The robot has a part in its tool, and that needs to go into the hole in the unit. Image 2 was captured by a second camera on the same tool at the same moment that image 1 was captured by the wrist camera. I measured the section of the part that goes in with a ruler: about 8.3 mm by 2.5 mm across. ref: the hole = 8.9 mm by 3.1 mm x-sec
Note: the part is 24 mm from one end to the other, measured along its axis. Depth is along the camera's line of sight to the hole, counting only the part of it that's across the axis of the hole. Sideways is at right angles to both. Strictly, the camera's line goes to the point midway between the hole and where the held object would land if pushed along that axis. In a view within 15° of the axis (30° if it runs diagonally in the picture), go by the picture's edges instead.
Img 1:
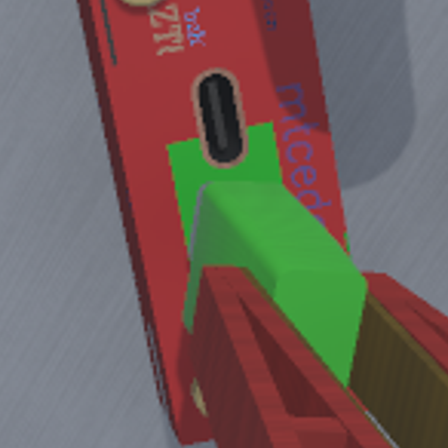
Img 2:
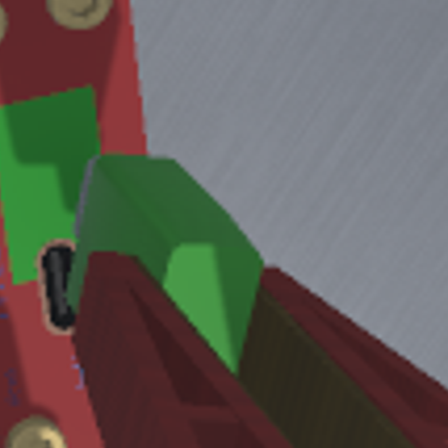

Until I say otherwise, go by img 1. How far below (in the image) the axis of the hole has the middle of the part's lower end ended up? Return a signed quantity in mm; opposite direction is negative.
+10
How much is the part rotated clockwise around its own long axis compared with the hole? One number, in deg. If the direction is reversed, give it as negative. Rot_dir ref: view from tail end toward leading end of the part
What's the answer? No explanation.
+17.9
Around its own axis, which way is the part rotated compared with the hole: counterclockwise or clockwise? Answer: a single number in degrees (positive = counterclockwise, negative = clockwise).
-17.9
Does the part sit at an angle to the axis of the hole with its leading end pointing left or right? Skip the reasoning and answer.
Left
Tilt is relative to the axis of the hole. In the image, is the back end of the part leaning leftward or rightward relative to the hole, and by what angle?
Rightward, 3.7°
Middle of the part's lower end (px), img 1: (205, 222)
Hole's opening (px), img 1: (220, 118)
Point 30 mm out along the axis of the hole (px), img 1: (333, 265)
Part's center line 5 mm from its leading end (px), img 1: (224, 245)
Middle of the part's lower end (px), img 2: (92, 197)
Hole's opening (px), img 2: (62, 287)
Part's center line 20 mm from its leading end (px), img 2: (179, 302)
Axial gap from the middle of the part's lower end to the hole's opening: 2 mm
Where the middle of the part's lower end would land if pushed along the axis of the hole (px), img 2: (85, 190)
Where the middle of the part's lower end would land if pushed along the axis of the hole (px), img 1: (200, 214)
